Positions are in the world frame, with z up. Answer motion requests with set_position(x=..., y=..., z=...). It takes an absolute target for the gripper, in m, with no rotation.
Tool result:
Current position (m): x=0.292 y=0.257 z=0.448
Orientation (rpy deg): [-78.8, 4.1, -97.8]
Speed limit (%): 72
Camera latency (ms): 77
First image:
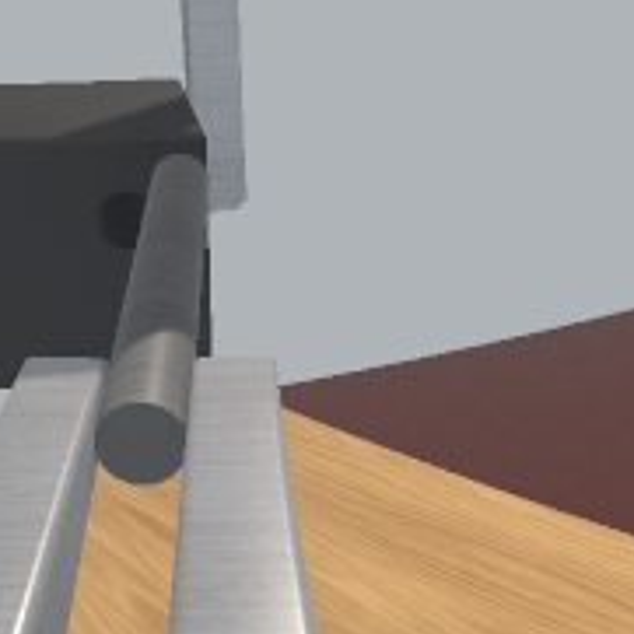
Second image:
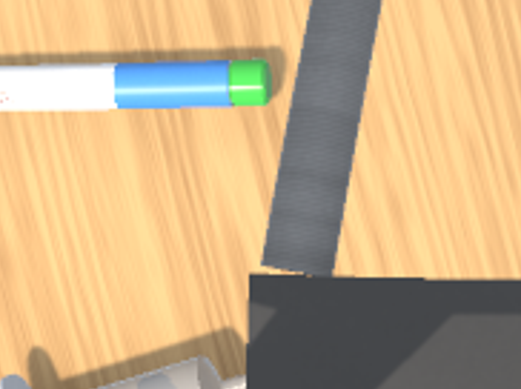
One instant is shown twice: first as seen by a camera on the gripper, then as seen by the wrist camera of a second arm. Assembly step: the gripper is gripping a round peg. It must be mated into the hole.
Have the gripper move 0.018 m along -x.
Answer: set_position(x=0.274, y=0.257, z=0.448)
